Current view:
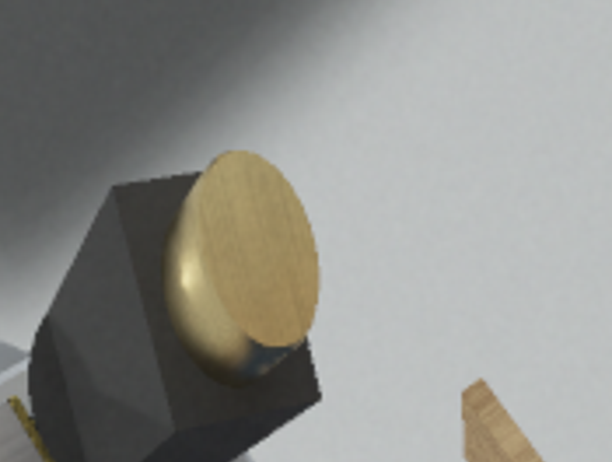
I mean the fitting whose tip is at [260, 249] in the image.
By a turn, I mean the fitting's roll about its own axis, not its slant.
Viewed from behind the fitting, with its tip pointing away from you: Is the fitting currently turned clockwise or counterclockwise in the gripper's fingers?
counterclockwise
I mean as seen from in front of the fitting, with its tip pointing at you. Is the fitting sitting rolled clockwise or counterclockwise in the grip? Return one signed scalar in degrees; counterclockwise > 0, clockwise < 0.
-17.0
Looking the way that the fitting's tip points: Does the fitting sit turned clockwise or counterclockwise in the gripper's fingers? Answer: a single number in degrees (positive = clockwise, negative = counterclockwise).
-17.0
